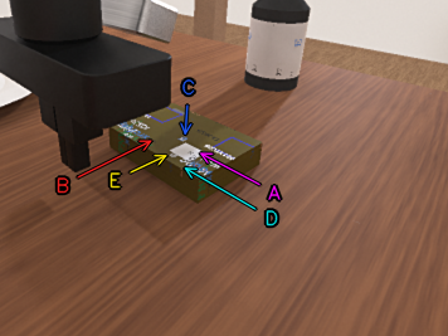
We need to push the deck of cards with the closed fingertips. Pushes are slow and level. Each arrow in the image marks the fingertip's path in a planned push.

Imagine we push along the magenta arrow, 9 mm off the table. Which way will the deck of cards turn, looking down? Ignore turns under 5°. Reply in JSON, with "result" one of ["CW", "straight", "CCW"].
{"result": "straight"}
